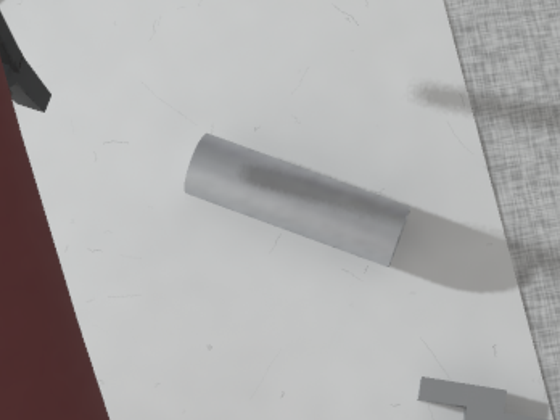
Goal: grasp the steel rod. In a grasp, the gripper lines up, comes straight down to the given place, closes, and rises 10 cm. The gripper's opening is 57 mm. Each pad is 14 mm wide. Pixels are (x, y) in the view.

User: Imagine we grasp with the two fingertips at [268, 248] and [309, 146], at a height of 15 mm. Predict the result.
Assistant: It's held firmly, and lifts cleanly.
